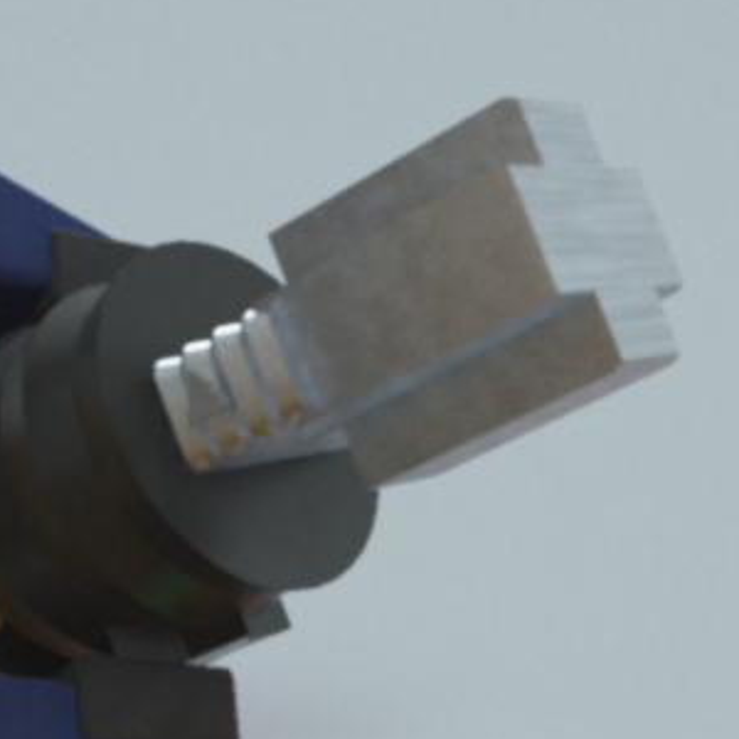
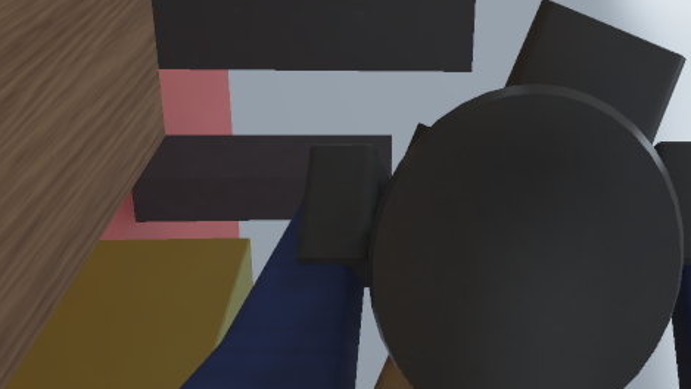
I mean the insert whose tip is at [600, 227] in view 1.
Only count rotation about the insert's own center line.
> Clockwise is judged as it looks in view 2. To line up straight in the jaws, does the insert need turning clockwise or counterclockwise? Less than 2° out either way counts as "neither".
Counterclockwise
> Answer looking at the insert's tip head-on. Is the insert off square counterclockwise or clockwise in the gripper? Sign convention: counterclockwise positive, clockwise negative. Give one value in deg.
24
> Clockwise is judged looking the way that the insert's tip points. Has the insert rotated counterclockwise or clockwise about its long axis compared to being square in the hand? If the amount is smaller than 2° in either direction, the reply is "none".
Clockwise
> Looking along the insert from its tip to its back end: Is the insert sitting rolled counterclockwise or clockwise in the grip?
Counterclockwise
